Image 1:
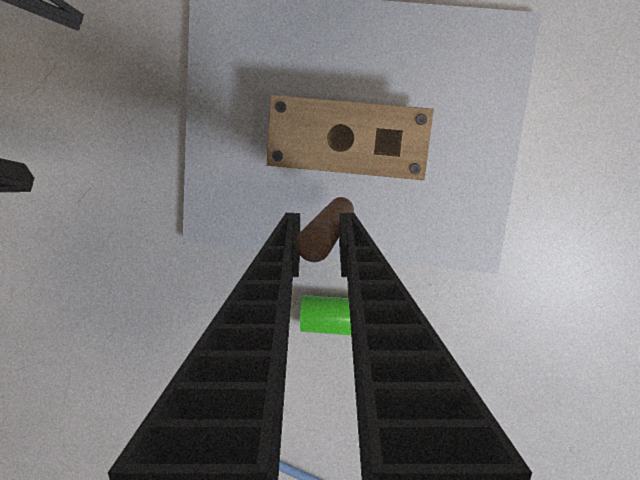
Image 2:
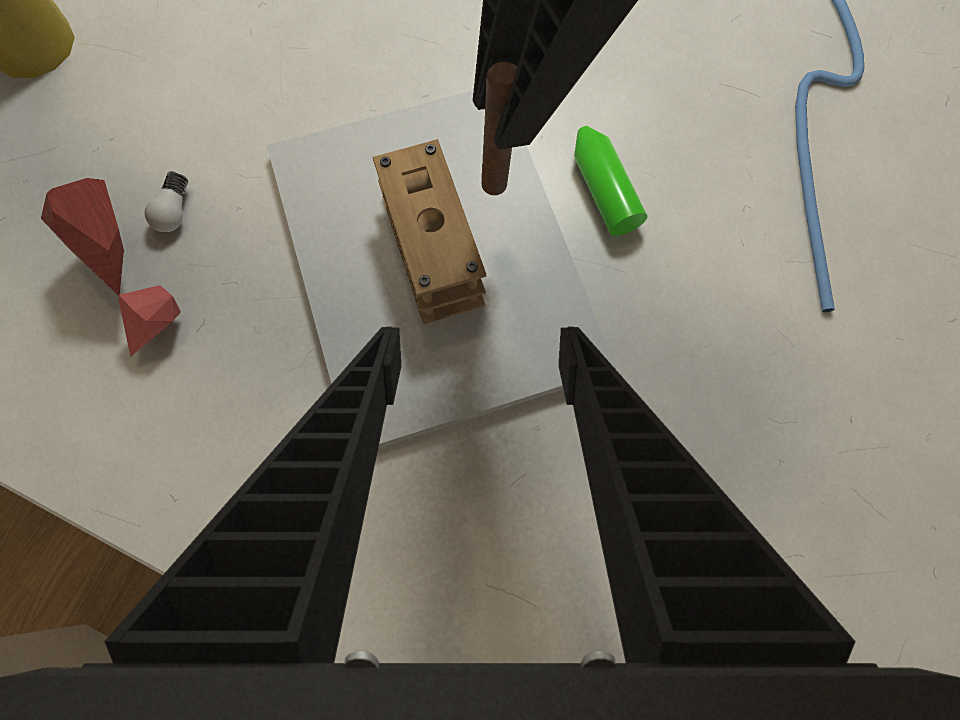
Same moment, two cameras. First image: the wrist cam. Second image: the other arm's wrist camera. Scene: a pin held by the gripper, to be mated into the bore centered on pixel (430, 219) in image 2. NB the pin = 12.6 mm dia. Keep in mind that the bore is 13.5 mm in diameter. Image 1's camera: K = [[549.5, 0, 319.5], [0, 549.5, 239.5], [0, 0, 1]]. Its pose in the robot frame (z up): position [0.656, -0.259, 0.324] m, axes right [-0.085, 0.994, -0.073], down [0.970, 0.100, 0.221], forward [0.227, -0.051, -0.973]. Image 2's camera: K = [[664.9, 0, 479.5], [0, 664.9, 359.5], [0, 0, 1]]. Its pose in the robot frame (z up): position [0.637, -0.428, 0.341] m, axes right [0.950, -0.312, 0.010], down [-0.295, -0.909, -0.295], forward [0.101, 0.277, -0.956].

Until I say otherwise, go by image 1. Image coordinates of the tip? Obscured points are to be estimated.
(341, 209)

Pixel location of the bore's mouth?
(340, 138)

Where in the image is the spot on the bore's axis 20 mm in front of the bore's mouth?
(338, 139)

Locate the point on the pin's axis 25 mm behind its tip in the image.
(335, 217)

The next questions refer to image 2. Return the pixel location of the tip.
(494, 185)

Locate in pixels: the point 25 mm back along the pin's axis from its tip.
(496, 158)

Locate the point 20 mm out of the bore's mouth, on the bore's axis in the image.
(428, 198)

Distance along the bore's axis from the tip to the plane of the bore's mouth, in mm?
8.4 mm

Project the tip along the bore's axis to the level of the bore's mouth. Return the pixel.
(493, 194)

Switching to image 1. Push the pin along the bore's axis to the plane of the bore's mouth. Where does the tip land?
(342, 206)

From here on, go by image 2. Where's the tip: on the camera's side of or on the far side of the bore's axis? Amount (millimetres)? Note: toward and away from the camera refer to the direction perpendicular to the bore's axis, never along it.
13.2 mm to the far side

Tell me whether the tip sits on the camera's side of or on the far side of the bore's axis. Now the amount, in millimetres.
13.2 mm to the far side

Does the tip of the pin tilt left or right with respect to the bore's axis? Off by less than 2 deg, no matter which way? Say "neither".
neither

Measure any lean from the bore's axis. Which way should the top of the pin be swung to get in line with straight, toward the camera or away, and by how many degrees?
Away from the camera, 5°

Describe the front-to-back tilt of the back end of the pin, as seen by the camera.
Leaning toward the camera

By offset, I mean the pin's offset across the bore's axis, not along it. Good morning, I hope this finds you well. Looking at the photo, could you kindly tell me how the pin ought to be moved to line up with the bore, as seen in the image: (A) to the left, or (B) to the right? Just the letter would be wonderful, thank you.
A

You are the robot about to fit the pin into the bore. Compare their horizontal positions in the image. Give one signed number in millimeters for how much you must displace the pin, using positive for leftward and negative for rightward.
+31.2 mm

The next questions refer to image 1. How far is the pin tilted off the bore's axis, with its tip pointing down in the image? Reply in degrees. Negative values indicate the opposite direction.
1
